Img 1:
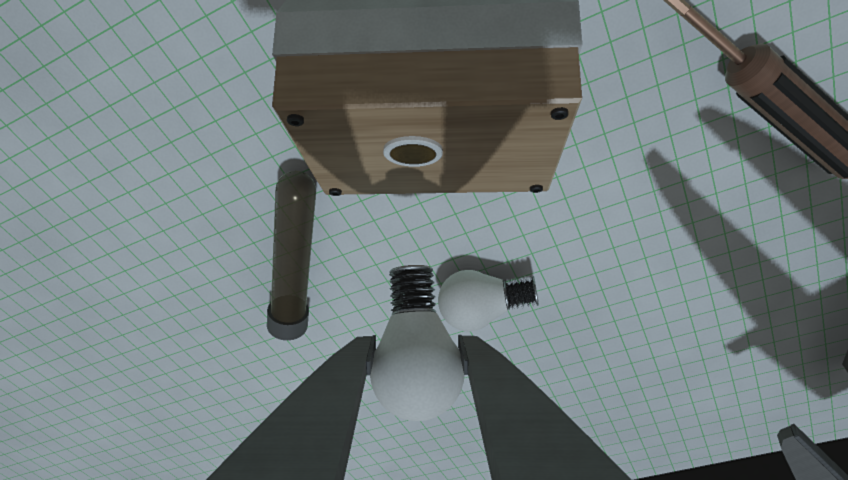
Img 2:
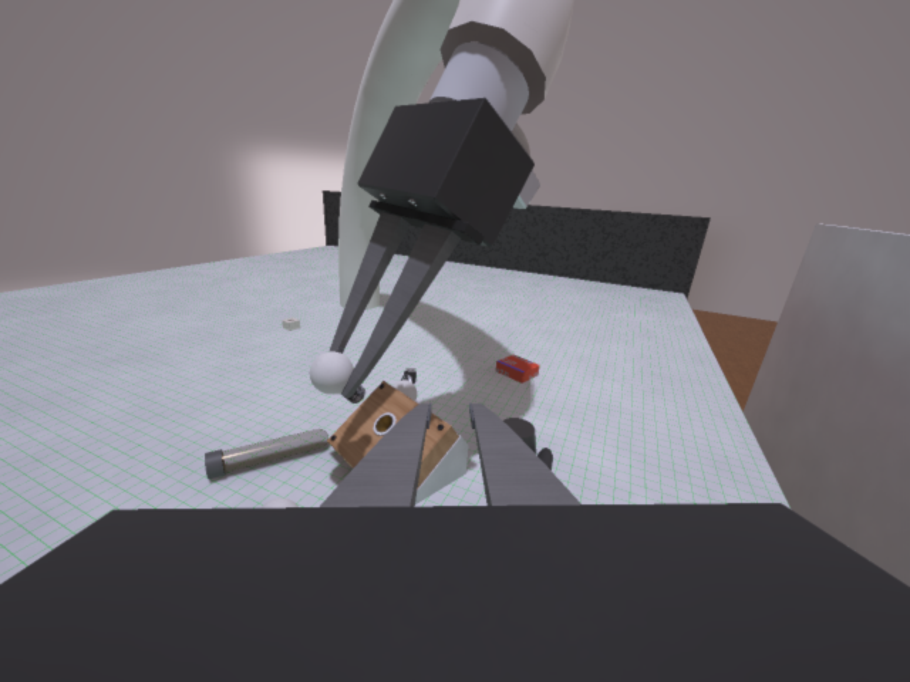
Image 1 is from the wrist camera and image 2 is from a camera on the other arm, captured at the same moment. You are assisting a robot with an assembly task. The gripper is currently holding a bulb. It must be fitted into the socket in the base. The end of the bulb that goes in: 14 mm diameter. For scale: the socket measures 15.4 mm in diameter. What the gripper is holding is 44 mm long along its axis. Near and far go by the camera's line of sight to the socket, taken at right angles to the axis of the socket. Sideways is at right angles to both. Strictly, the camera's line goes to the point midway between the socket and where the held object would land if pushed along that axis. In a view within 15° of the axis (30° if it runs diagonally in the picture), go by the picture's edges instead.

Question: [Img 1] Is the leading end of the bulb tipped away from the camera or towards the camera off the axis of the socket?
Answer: Towards
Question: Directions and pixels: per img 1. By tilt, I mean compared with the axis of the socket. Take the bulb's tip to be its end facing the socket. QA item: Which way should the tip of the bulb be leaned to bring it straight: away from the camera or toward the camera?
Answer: The tip should be leaned 3° away from the camera.
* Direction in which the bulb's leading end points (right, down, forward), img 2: [0.36, 0.58, 0.73]
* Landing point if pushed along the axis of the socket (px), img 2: (385, 422)
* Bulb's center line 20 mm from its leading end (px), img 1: (415, 335)
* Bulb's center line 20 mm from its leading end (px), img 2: (341, 381)
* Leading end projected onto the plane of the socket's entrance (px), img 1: (412, 153)
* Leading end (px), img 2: (357, 395)
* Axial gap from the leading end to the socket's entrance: 39.0 mm
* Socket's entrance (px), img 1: (413, 154)
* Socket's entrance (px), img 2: (384, 423)
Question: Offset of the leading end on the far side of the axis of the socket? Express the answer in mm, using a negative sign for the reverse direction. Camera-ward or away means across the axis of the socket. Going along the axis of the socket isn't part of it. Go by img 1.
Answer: -0.8
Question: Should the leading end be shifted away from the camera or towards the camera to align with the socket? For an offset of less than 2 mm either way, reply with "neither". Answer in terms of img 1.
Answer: neither
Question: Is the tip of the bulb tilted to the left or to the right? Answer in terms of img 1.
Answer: The tip is tilted to the left.
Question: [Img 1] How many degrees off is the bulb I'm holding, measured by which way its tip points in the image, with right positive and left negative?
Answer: -4°
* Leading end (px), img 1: (411, 269)
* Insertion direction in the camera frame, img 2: [0.37, 0.64, 0.67]
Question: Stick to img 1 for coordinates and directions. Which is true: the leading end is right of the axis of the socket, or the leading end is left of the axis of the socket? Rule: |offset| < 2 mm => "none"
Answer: none
